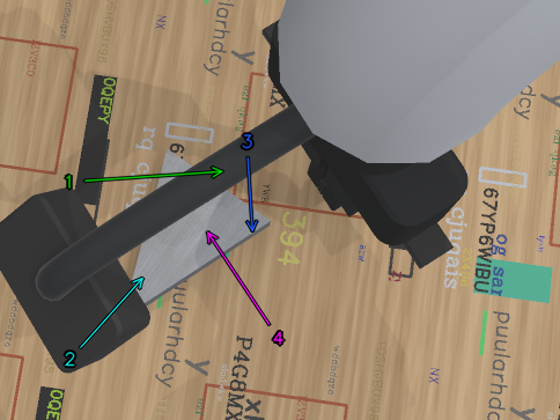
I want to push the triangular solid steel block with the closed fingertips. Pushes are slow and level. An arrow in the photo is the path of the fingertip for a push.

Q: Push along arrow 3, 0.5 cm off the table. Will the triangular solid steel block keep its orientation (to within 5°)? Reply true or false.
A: false
